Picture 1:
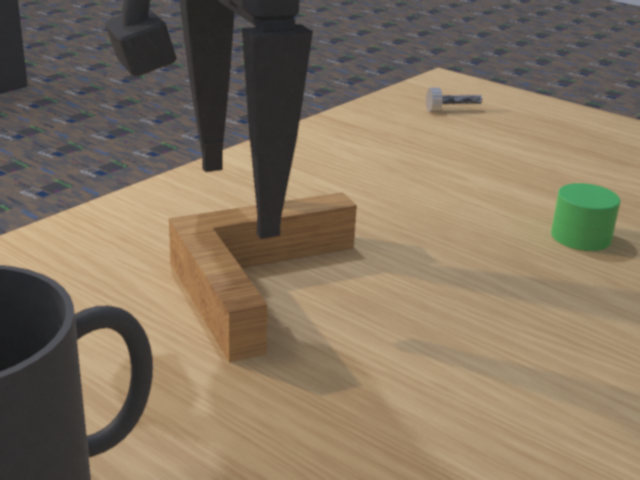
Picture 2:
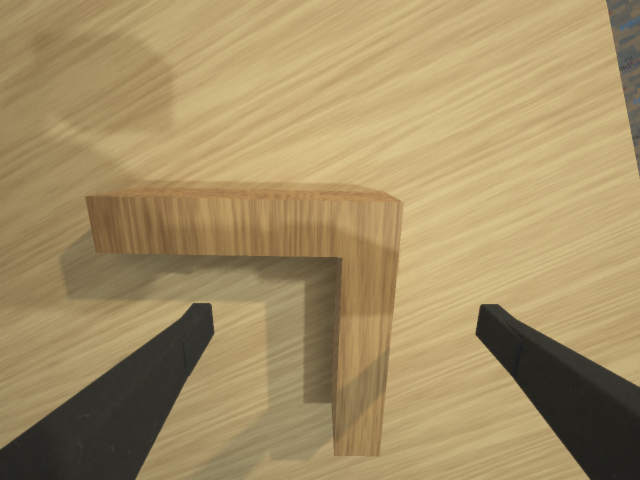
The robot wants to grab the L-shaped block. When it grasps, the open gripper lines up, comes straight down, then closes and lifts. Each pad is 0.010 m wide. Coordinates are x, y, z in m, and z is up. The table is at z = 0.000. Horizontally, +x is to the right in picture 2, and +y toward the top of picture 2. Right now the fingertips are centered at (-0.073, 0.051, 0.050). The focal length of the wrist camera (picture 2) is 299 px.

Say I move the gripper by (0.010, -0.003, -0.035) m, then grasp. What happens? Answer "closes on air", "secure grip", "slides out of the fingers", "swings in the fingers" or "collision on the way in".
secure grip
